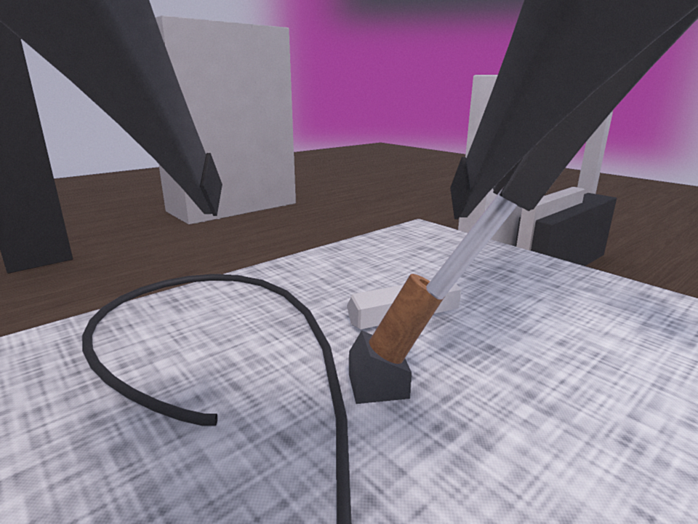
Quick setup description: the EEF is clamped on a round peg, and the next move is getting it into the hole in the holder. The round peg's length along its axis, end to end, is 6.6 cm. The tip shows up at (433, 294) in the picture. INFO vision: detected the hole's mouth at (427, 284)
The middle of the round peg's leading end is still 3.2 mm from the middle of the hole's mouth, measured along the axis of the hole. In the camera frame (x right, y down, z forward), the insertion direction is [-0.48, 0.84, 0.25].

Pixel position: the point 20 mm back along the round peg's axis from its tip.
(462, 256)
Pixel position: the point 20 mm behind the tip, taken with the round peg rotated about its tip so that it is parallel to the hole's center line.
(458, 254)
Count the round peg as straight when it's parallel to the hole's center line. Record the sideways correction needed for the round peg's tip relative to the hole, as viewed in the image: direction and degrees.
Right, 5°
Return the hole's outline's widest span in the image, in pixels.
19
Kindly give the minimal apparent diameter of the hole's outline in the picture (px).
4
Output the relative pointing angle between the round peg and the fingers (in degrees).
7
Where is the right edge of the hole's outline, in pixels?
(436, 289)
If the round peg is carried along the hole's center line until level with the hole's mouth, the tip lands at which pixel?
(429, 300)
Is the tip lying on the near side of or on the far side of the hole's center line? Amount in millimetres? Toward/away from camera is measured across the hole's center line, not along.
24.3 mm to the near side
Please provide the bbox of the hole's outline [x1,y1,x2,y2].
[419, 279, 436, 290]
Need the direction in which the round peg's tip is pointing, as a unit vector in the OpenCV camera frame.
[-0.56, 0.79, 0.24]
